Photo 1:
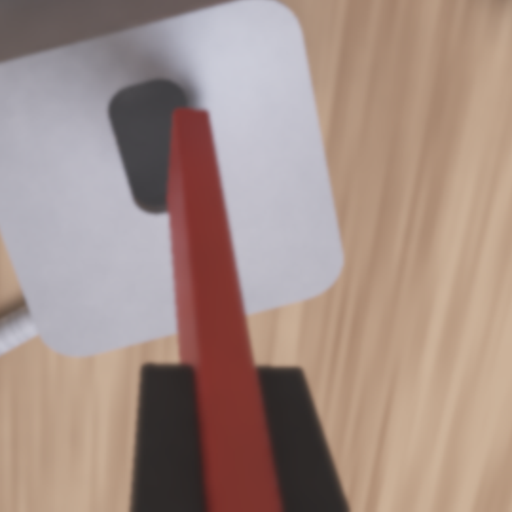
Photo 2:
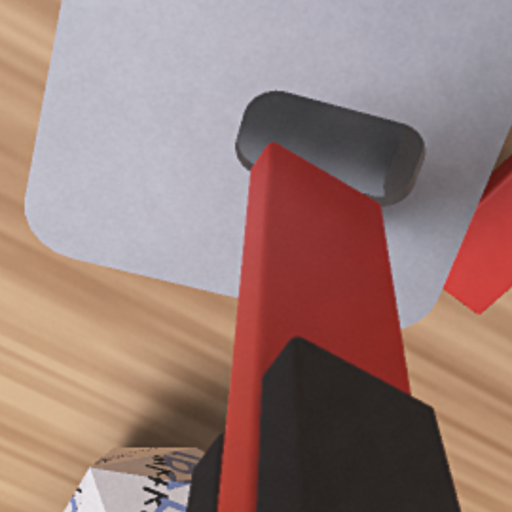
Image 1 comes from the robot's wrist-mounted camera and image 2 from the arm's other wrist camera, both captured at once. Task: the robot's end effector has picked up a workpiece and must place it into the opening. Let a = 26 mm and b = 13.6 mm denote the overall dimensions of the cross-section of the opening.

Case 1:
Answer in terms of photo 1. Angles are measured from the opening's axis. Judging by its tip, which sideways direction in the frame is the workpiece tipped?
Right

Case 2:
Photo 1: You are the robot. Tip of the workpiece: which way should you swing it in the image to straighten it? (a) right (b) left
b

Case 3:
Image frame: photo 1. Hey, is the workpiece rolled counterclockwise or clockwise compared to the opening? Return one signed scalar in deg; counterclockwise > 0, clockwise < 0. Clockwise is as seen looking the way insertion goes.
-17
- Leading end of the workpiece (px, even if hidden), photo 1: (187, 155)
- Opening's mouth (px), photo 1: (158, 149)
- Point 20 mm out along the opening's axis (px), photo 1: (172, 211)
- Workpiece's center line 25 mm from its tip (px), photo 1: (198, 243)
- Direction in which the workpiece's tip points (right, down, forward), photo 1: [-0.02, -0.41, 0.91]
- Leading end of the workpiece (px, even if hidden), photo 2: (316, 188)
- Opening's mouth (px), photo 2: (330, 150)
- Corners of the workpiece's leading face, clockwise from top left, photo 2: (272, 143), (378, 205), (358, 232), (253, 171)
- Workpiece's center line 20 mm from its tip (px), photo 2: (319, 258)
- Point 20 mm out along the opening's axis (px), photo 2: (331, 224)
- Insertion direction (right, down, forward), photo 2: [0.00, -0.49, 0.87]
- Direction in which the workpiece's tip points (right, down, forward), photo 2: [-0.02, -0.42, 0.91]
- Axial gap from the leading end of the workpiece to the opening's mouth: 4 mm
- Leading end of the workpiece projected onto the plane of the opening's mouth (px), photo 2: (316, 176)
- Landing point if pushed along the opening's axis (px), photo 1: (185, 145)

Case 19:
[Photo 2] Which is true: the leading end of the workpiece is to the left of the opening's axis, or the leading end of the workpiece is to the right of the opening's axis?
Left

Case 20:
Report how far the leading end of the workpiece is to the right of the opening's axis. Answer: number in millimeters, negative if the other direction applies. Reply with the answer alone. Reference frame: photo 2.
-2
